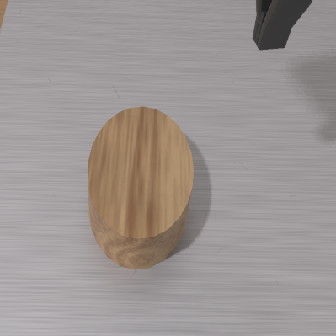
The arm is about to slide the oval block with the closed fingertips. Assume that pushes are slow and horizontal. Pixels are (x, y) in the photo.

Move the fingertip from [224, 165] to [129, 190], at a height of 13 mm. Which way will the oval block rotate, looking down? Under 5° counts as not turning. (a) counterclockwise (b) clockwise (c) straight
c
